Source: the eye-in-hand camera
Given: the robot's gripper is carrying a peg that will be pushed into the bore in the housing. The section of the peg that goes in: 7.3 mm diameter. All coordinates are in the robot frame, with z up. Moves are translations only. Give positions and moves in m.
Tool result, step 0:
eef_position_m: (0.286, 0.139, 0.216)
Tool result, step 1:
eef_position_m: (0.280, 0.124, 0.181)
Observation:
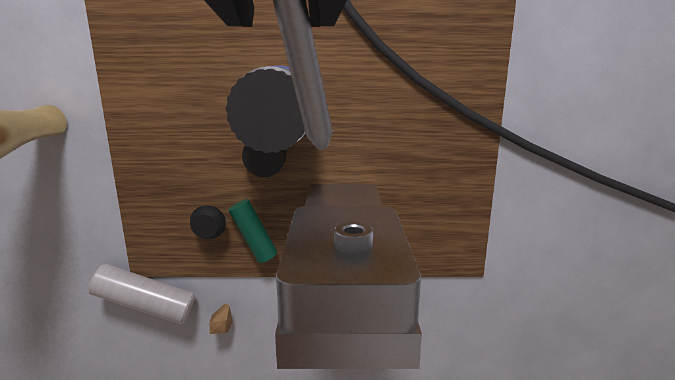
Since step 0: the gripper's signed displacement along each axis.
(-0.006, -0.015, -0.035)
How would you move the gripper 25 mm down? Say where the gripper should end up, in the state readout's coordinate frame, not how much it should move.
(0.280, 0.124, 0.156)
